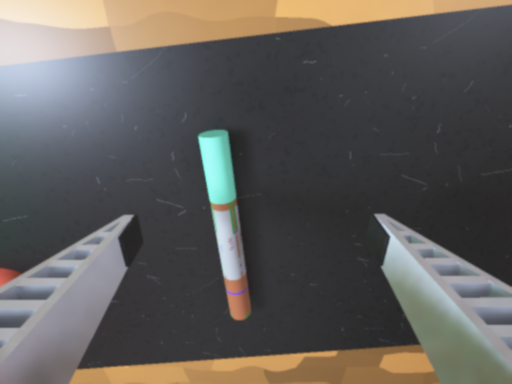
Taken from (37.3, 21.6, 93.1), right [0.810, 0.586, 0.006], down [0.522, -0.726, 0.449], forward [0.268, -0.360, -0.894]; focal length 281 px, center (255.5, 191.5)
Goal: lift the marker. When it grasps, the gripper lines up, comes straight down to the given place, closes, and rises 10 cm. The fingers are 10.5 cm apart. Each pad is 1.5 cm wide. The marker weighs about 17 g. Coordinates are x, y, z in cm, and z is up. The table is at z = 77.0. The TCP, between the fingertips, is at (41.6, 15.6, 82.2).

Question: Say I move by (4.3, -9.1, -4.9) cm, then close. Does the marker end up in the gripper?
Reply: Yes.

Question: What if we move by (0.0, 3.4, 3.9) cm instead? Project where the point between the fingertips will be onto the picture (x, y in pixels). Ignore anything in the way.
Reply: (323, 224)

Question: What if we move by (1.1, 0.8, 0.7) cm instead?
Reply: (286, 237)

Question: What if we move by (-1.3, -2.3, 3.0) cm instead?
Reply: (192, 297)
